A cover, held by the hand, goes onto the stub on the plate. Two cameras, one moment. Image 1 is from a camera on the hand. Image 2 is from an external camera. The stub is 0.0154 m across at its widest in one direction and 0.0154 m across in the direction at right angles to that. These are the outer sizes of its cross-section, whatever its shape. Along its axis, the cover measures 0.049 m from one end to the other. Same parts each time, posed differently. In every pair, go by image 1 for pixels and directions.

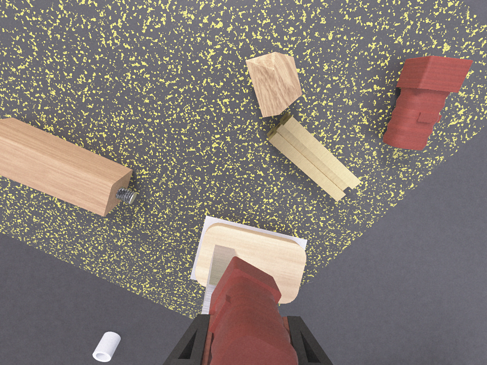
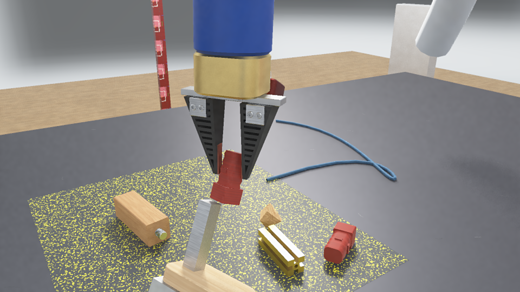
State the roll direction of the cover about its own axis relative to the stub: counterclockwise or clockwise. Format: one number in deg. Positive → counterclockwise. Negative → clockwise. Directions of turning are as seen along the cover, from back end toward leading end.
-16
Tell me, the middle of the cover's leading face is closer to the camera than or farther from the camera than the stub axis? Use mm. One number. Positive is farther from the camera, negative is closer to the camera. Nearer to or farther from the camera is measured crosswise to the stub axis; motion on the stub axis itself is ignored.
-8.2
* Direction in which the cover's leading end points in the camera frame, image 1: [-0.06, 0.01, 1.00]
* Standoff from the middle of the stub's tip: 2.9 mm

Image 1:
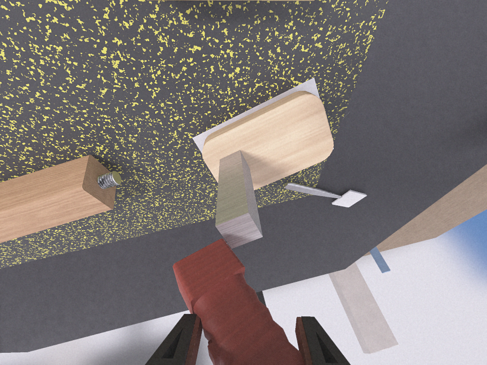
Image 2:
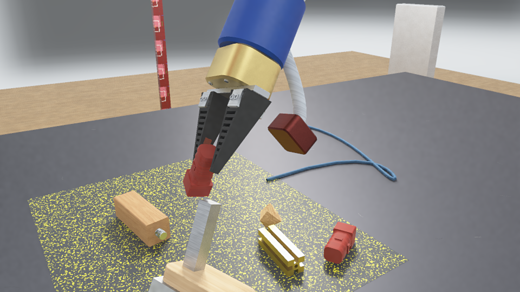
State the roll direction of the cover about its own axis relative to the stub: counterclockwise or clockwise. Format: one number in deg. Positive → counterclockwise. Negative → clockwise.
-25
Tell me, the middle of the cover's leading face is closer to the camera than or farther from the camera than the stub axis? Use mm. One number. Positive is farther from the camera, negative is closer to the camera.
12.3
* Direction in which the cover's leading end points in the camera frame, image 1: [-0.58, -0.54, 0.61]
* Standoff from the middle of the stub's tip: 7.4 mm

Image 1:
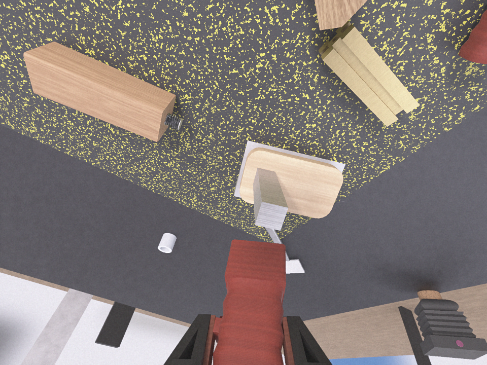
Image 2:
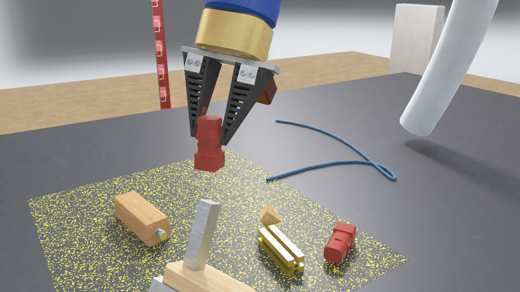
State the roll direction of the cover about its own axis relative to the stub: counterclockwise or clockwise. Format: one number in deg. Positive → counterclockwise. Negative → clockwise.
14
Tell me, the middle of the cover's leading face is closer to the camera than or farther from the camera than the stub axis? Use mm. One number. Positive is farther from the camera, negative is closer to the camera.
1.1
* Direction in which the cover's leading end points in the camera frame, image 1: [0.14, -0.62, 0.77]
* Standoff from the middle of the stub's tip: 32.1 mm
